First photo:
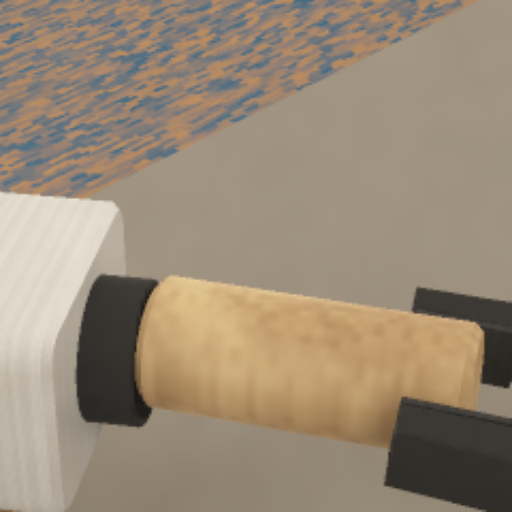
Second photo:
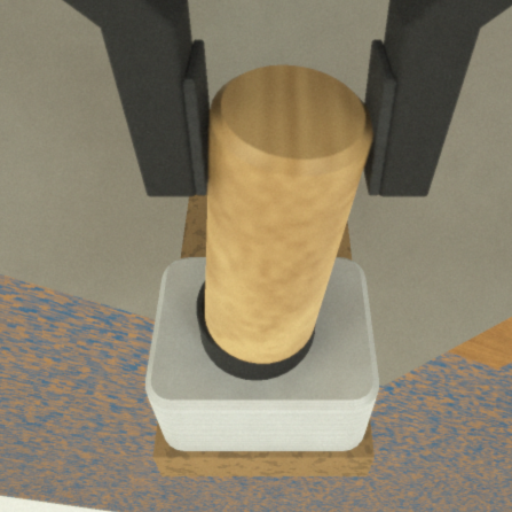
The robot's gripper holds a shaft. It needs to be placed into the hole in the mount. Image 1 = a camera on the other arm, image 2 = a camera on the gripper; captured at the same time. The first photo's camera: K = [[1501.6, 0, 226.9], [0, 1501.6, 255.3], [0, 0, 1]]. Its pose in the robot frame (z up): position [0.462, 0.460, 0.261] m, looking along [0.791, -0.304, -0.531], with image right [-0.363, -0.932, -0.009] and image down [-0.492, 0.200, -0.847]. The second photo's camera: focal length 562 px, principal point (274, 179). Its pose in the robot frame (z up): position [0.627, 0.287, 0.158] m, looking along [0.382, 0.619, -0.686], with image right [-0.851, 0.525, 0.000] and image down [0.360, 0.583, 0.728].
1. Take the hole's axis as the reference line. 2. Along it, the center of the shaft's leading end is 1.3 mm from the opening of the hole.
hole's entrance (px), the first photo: (149, 353)
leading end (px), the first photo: (154, 340)
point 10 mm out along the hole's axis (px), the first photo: (198, 358)
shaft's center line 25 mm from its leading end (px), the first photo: (277, 360)
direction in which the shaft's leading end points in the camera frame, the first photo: [-0.96, -0.14, 0.24]
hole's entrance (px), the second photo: (256, 302)
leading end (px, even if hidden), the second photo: (260, 314)
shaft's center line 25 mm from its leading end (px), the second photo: (270, 252)
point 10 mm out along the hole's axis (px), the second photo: (255, 279)
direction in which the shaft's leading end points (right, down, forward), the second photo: [-0.10, 0.68, 0.72]
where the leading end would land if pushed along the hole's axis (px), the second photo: (260, 317)
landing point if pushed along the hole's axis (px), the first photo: (147, 339)
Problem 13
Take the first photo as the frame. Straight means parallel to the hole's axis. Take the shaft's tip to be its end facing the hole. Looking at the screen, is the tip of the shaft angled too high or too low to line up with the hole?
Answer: Too high
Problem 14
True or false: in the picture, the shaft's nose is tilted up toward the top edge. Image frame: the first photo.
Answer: True
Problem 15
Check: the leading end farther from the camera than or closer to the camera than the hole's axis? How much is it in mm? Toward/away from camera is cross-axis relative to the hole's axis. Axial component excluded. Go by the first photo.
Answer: 3 mm closer
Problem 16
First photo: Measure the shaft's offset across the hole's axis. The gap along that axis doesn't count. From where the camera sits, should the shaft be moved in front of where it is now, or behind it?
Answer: behind
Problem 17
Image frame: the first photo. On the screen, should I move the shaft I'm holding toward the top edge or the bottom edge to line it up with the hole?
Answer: bottom
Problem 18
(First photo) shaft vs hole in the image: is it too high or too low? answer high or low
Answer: high
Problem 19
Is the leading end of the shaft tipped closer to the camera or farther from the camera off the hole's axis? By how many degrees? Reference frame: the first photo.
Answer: 5° farther
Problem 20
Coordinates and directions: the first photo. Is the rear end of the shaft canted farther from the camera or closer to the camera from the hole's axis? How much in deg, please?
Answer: 5° closer
